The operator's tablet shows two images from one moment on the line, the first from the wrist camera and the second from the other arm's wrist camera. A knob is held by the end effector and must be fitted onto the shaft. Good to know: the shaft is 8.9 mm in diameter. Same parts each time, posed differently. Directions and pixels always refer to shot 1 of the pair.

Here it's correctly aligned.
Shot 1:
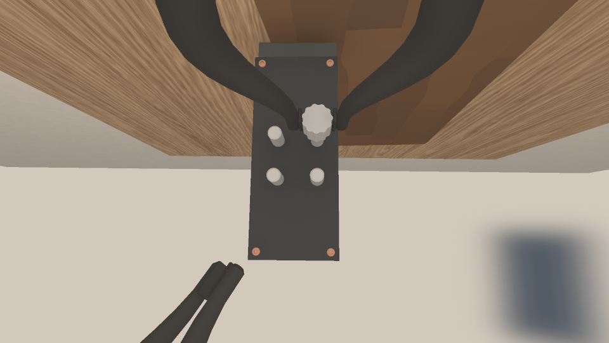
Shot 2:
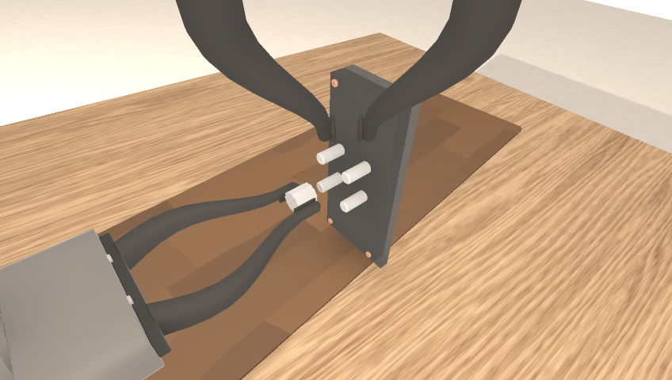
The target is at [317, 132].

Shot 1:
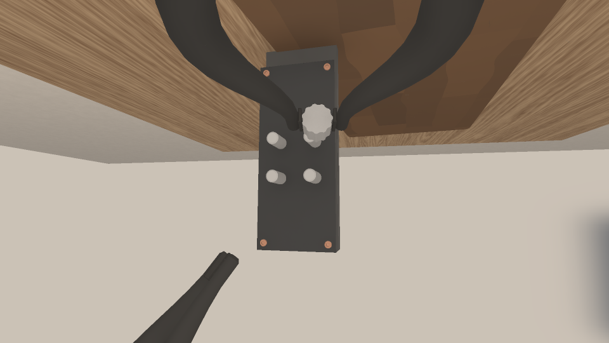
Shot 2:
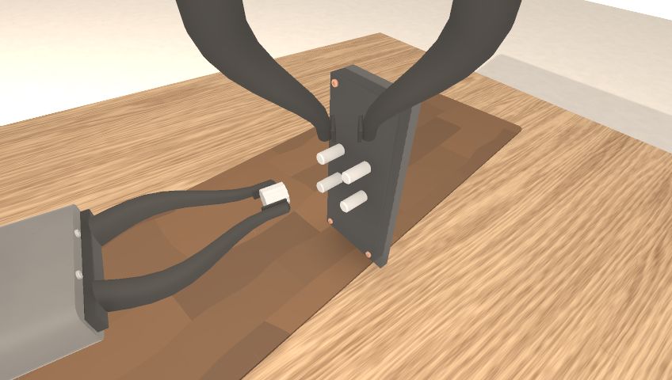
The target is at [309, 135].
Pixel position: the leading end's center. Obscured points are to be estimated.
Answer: [317, 128]
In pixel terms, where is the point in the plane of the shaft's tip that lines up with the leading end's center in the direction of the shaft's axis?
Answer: [324, 136]

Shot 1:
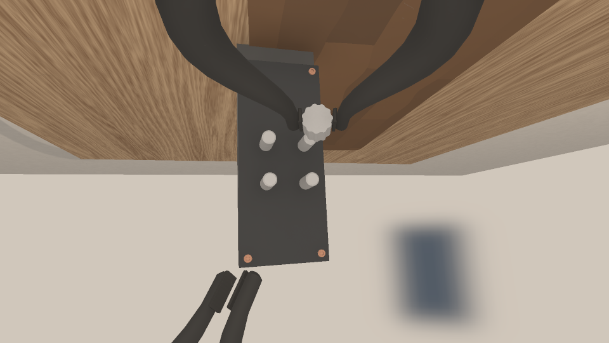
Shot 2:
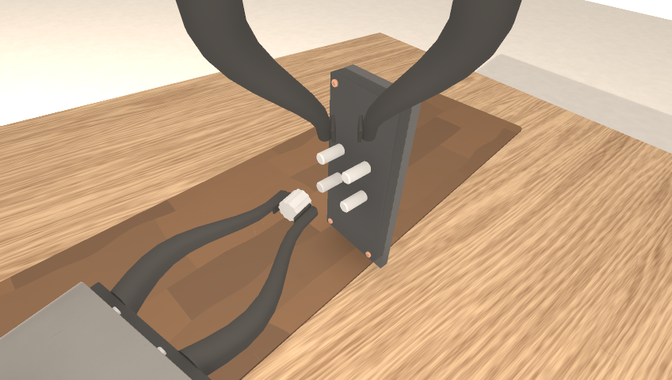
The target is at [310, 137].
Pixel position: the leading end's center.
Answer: [317, 128]
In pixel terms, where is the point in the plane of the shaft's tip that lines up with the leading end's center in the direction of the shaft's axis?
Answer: [310, 135]

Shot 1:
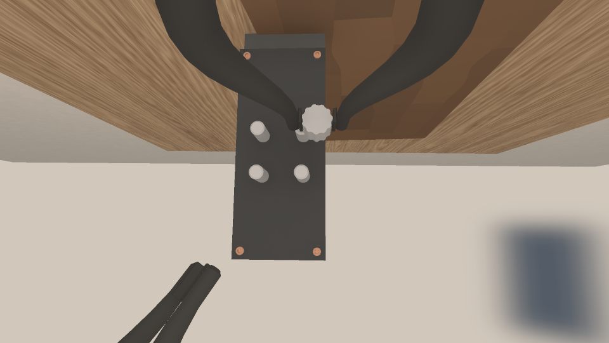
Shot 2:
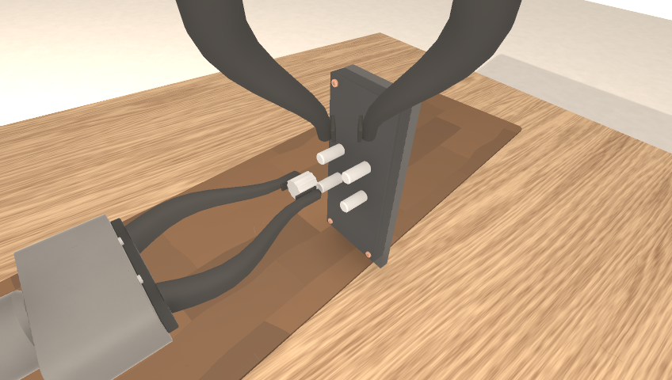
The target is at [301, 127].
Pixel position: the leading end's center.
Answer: [317, 127]
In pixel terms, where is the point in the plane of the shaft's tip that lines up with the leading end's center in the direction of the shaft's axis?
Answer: [317, 128]
